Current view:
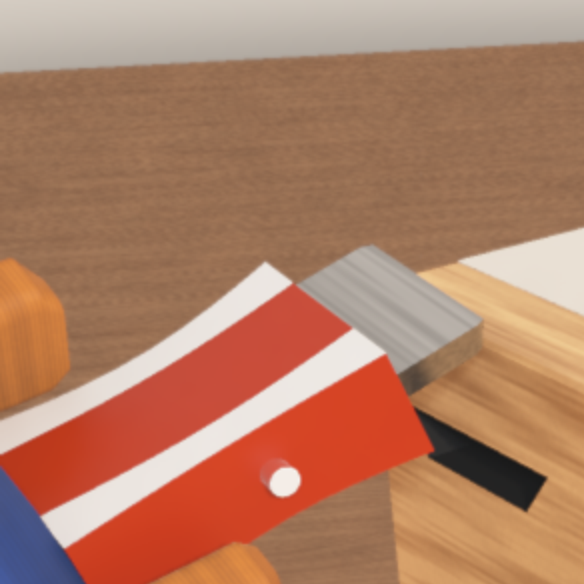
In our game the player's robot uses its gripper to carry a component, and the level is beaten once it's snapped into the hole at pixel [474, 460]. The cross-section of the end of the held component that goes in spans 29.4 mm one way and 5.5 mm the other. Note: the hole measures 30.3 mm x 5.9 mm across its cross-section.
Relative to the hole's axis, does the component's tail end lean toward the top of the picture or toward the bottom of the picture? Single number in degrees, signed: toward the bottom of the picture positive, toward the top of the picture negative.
15

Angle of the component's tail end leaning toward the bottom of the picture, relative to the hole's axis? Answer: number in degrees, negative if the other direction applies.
15

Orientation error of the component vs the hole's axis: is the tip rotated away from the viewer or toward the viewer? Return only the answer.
toward

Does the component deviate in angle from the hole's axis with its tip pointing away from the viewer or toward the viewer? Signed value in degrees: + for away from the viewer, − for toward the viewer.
-15

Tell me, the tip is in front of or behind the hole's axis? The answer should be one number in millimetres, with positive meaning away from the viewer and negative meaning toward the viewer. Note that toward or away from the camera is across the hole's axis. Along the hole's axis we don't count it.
-8.2

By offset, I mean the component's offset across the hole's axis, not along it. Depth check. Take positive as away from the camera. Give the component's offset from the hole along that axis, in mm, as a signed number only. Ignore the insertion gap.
-8.2
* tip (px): (434, 299)
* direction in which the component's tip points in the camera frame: [0.77, -0.52, 0.36]
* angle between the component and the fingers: 13°
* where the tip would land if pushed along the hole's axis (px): (459, 293)
